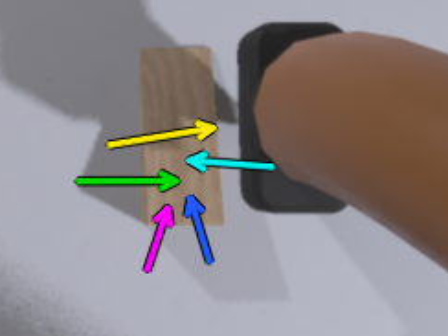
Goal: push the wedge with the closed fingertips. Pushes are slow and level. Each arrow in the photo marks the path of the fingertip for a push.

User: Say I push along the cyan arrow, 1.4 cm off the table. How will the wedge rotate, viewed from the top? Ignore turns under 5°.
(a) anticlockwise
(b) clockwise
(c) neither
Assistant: c
